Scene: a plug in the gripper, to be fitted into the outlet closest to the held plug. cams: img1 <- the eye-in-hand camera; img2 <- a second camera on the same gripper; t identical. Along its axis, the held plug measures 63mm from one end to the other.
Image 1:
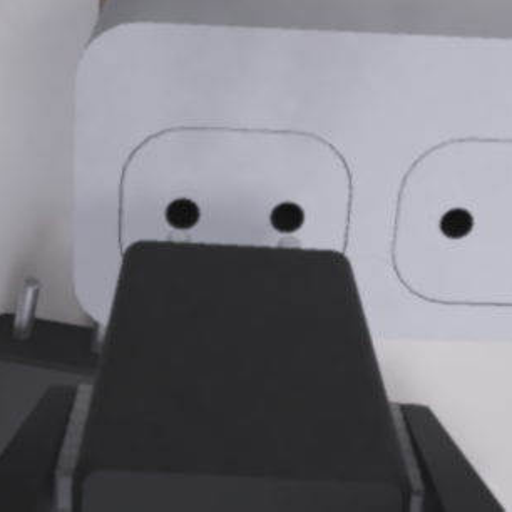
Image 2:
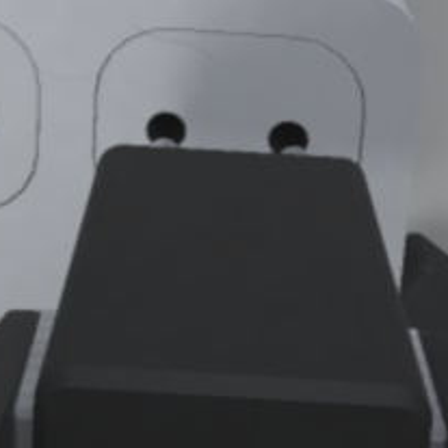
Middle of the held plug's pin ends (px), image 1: (234, 242)
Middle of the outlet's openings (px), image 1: (235, 215)
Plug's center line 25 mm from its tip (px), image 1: (235, 325)
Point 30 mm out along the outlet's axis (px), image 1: (245, 307)
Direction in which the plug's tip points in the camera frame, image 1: [0.00, -0.28, 0.96]
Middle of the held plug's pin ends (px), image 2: (228, 155)
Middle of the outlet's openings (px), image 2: (227, 135)
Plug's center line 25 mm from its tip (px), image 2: (228, 244)
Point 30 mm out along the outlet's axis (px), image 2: (217, 234)
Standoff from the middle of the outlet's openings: 9 mm
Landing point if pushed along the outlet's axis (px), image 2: (230, 130)
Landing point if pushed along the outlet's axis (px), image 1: (231, 219)

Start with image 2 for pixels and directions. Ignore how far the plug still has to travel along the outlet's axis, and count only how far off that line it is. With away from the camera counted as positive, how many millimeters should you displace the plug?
1 mm

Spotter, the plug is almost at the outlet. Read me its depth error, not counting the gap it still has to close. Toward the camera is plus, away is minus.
+1 mm

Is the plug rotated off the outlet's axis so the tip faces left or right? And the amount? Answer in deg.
2.3° left

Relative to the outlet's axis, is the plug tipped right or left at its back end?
Right

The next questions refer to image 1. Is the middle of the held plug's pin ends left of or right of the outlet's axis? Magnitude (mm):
1 mm left

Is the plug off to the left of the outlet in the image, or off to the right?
It's off to the left.
